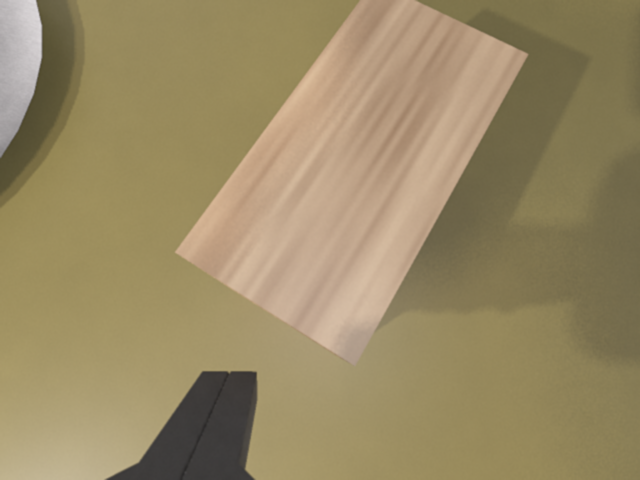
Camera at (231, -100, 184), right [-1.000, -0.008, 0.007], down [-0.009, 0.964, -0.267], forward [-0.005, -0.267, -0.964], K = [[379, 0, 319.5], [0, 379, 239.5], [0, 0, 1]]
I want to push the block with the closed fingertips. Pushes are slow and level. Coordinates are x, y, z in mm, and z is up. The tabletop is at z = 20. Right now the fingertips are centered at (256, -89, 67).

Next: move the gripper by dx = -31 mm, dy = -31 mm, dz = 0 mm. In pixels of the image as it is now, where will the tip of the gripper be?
(334, 282)

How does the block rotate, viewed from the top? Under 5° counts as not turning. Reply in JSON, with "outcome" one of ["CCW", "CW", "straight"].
{"outcome": "CCW"}

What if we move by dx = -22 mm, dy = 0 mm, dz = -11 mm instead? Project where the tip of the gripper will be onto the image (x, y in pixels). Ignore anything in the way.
(304, 382)

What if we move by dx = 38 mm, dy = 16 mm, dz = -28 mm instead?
(135, 424)
